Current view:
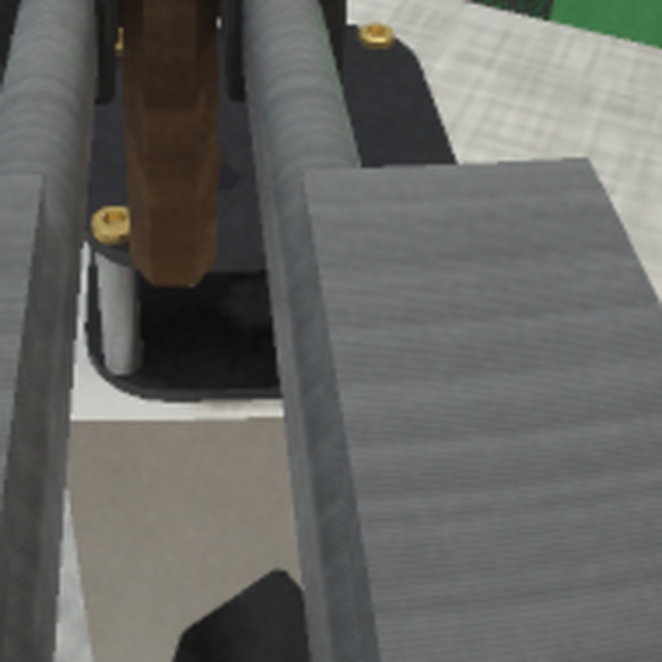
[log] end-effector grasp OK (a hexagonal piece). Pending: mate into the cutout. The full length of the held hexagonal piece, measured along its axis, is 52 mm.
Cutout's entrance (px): (209, 169)
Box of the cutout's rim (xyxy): [172, 148, 246, 191]
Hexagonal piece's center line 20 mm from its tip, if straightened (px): (170, 102)
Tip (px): (174, 263)
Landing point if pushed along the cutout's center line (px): (175, 337)

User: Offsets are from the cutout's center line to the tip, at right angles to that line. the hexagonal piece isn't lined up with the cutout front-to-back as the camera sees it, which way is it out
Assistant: forward, toward the camera
